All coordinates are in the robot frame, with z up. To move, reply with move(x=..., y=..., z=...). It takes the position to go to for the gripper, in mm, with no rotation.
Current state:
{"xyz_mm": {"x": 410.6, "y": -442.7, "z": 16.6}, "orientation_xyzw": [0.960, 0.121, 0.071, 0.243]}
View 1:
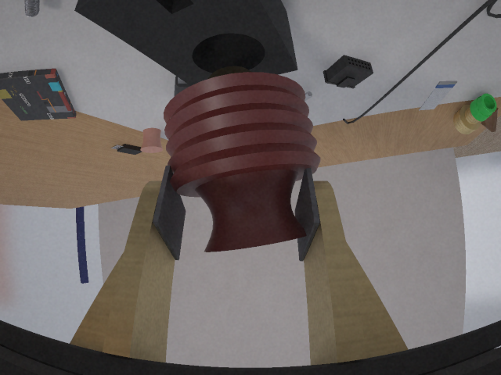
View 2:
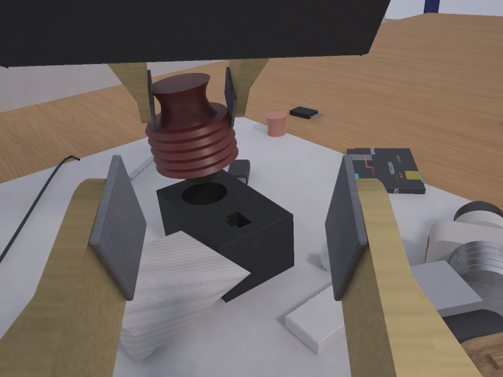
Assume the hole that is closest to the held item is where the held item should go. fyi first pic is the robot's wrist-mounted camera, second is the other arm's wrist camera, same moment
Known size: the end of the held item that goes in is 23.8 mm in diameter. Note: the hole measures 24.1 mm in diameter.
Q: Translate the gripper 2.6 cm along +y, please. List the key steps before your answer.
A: Now at {"x": 410.6, "y": -442.7, "z": 16.6}
Move by {"x": 0.0, "y": 26.0, "z": 0.0}
x: 410.6 + 0.0 = 410.6
y: -442.7 + 26.0 = -416.7
z: 16.6 + 0.0 = 16.6
Answer: move(x=410.6, y=-416.7, z=16.6)
